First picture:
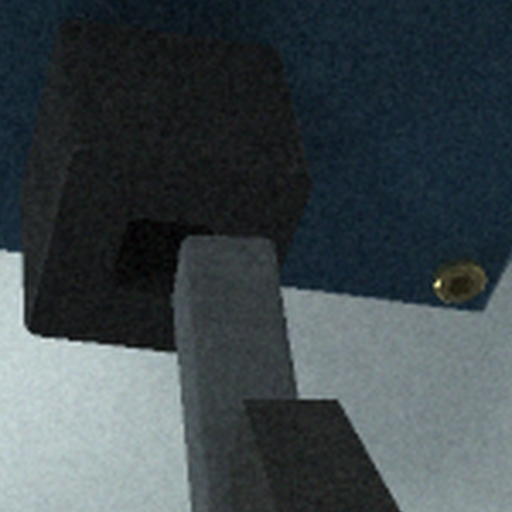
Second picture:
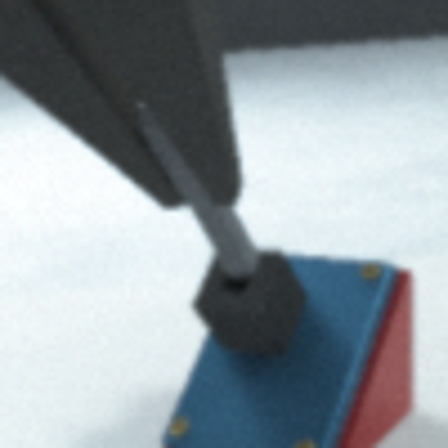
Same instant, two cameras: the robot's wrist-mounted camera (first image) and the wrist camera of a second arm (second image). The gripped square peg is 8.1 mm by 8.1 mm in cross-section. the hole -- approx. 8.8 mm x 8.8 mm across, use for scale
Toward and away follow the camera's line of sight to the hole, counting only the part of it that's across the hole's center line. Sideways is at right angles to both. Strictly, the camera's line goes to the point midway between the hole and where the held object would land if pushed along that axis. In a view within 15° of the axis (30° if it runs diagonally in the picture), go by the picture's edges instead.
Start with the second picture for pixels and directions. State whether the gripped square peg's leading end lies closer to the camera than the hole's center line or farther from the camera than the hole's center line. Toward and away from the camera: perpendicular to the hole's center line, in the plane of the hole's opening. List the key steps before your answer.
The second picture: leading end at [244, 263], hole at [236, 279]
The first picture: leading end at [222, 271], hole at [163, 261]
Let g be the gap along the axis, d the offset away from the second picture's camera, and s the offset to the right in the second picture
s ≈ 4.1 mm
In the second picture it looks 2.3 mm out along the axis: 0.69 g + 0.73 d - 0.01 s = 2.3
In the first picture it looks 5.0 mm across the axis (right is positive): -0.9 d - 0.44 s = 5.0
Solving: g = 11.4 mm, d = -7.6 mm
Answer: closer

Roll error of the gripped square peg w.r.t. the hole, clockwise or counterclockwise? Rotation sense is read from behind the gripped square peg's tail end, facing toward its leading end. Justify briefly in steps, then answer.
Across its leading end, its midline runs from [230, 264] to [257, 263]
Matched to the hole, that would run from [231, 262] to [256, 265]
So it's rolled about 8° counterclockwise
Answer: counterclockwise

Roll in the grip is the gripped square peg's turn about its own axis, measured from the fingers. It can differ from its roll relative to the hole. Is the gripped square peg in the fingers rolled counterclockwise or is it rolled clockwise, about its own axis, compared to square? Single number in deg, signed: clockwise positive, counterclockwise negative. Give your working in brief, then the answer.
Across its leading end, its midline runs from [230, 264] to [257, 263]
Square in the fingers, that would run from [230, 264] to [257, 263]
So it's rolled about 0°
Answer: 0
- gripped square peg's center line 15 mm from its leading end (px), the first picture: [236, 384]
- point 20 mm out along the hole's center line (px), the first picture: [182, 402]
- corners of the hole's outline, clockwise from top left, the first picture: [129, 218], [220, 230], [195, 301], [108, 290]
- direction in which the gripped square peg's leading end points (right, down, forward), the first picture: [0.05, -0.73, 0.68]
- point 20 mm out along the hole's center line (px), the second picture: [208, 236]
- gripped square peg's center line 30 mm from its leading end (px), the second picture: [201, 188]
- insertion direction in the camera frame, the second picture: [0.35, 0.44, 0.83]
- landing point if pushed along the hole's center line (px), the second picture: [258, 287]
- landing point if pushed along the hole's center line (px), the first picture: [208, 193]
